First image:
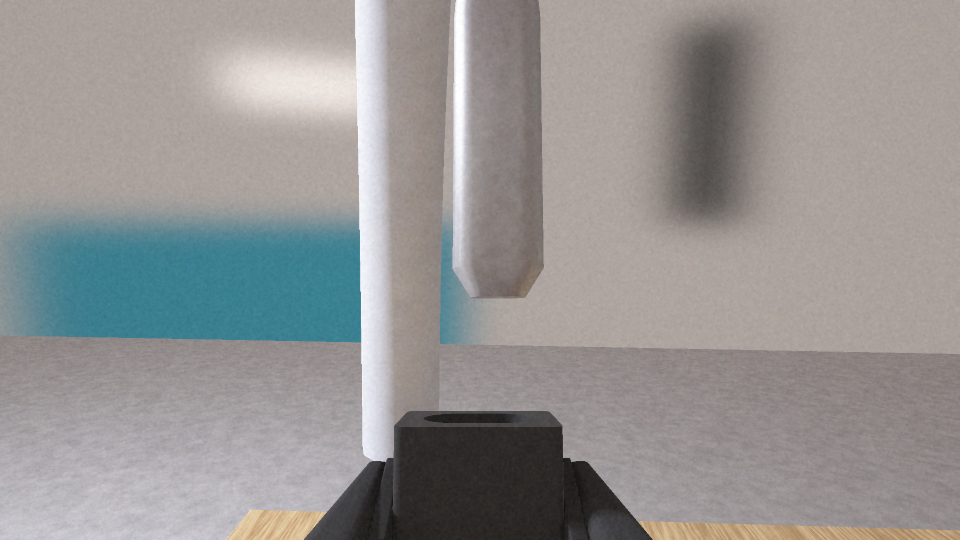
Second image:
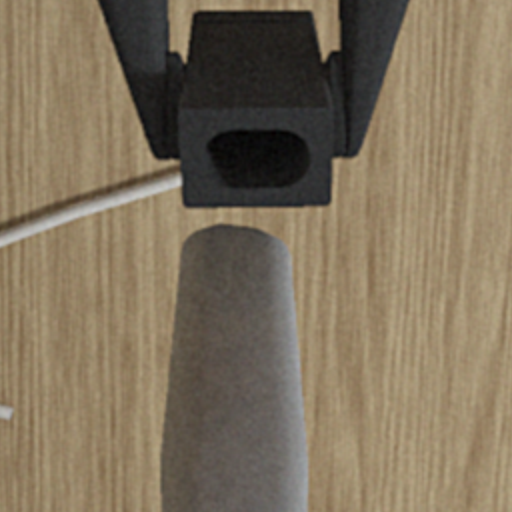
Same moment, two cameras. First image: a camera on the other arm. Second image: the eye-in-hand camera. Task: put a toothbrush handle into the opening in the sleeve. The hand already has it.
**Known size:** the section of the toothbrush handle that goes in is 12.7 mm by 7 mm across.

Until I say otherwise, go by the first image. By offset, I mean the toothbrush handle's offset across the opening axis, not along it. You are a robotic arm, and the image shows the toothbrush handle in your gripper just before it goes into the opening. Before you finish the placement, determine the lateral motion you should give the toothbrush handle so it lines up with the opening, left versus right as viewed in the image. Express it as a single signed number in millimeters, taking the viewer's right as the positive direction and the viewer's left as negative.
-2.6 mm
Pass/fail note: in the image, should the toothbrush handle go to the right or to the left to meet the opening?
To the left
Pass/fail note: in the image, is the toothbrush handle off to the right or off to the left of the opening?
Off to the right
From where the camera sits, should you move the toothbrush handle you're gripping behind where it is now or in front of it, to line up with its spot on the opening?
In front
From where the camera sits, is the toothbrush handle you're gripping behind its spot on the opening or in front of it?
Behind
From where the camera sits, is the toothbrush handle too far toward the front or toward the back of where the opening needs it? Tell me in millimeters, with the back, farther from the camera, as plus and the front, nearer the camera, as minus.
+3.5 mm
